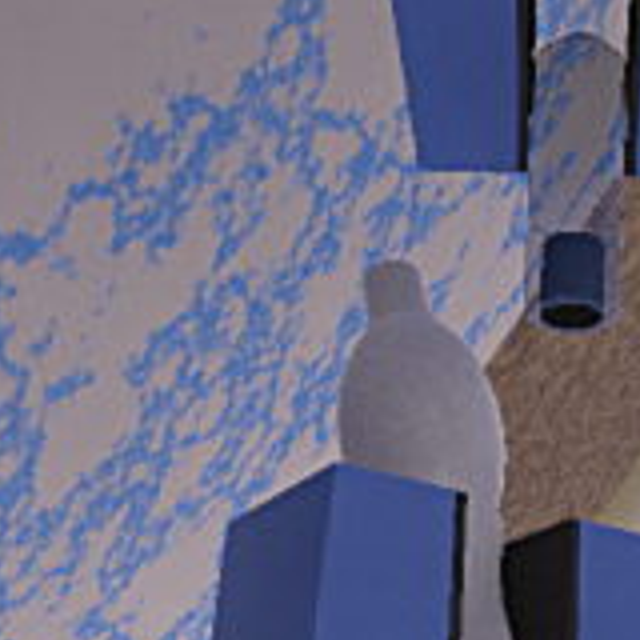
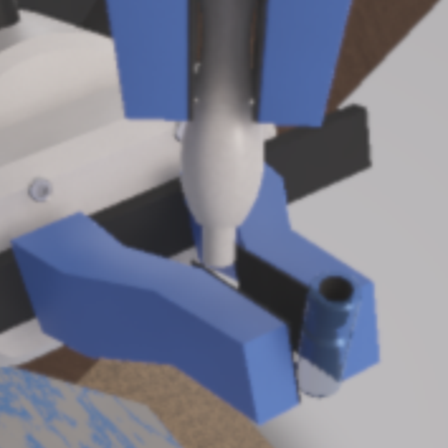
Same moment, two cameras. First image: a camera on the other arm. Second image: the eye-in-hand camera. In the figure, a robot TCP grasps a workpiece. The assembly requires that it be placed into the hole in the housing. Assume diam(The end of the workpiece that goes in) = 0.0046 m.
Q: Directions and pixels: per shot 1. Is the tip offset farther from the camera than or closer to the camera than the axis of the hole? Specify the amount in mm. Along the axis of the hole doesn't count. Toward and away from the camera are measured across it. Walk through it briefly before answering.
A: Shot 1: tip at (391, 282), hole at (571, 317)
Shot 2: tip at (217, 260), hole at (336, 288)
Let g be the gap along the axis, d the offset away from shot 1's camera, and s the offset to the right in shot 1
s ≈ -14.1 mm
In shot 1 it looks -2.0 mm out along the axis: 0.91 g + 0.41 d + 0.03 s = -2.0
In shot 2 it looks 1.0 mm out along the axis: 0.68 g - 0.55 d + 0.49 s = 1.0
Solving: g = 3.0 mm, d = -10.6 mm
Answer: 10.6 mm closer
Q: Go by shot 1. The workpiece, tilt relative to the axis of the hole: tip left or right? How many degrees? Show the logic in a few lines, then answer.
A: Tip at (391, 282)
10 mm back along its center line: (411, 384)
If it were straight, that would be at (384, 410)
The difference has a component of 27.7 px right
At about 13.93 px/mm, that's 27.7 / 13.93 = 2.0 mm
Its tail end leans asin(2.0 / 10) = 12° that way, so its tip points left
Answer: 12° left
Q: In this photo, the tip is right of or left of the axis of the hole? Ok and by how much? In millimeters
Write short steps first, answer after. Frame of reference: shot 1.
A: Tip at (391, 282), hole at (571, 317)
Gap along the axis ≈ 2.9 mm
Pushed straight in, it lands at (393, 245)
Its miss has a component of 179.8 px left
Scale that way ≈ 12.78 px/mm
Offset = 179.8 / 12.78 = 14.1 mm
Answer: 14.1 mm left
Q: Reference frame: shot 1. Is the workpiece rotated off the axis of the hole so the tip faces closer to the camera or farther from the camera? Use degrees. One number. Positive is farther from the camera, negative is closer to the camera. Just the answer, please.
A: 20
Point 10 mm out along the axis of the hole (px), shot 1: (566, 433)
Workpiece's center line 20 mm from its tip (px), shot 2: (223, 120)
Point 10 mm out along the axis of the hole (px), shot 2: (346, 239)
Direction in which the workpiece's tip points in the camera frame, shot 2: [-0.02, 0.82, 0.57]
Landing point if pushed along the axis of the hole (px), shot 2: (217, 274)
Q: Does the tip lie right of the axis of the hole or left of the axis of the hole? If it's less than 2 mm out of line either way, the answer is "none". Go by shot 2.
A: Left
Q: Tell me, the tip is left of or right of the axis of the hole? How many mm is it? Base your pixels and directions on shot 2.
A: 17.6 mm left
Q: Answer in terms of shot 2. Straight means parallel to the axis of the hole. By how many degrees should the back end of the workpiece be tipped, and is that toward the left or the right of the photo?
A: 2°, toward the right.
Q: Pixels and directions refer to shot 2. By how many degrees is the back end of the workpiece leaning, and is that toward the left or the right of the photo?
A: 2°, toward the left.
